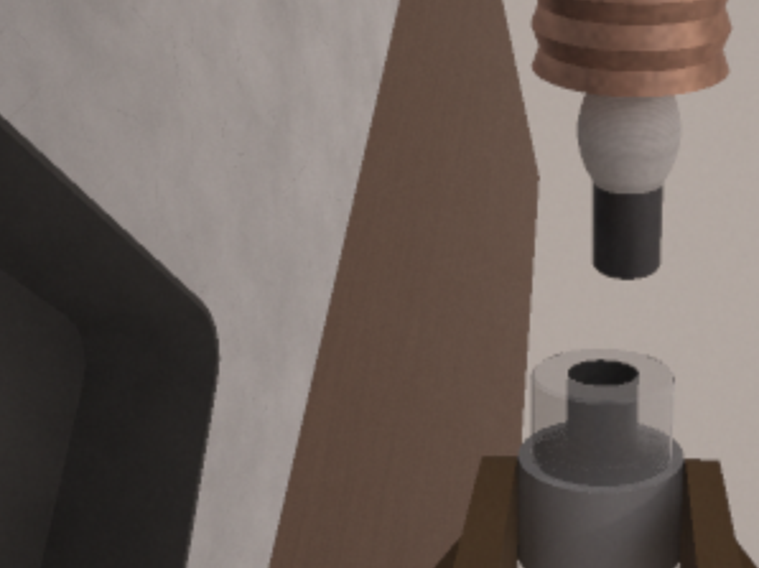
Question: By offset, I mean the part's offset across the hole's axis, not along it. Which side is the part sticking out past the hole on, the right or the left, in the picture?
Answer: right
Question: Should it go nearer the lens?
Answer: Yes
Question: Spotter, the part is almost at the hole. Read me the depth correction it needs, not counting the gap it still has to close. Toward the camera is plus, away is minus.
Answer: +2.9 mm
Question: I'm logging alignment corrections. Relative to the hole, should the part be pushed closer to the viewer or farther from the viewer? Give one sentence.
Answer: It should be pushed closer to the viewer.
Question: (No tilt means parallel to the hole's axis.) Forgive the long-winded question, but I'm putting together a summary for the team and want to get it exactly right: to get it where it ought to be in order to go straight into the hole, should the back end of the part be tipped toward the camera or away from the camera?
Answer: Away
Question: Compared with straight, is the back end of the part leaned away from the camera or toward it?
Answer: Toward the camera
